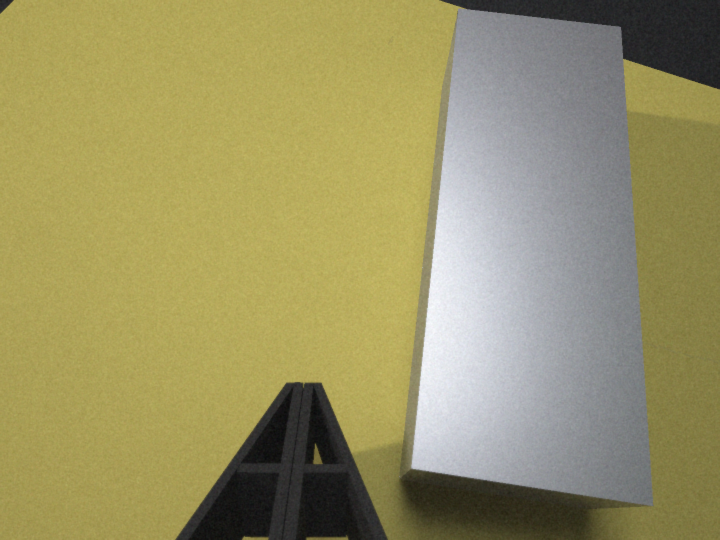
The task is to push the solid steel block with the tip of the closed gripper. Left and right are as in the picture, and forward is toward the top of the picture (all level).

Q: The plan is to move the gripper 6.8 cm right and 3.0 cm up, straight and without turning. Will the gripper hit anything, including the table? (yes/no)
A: yes
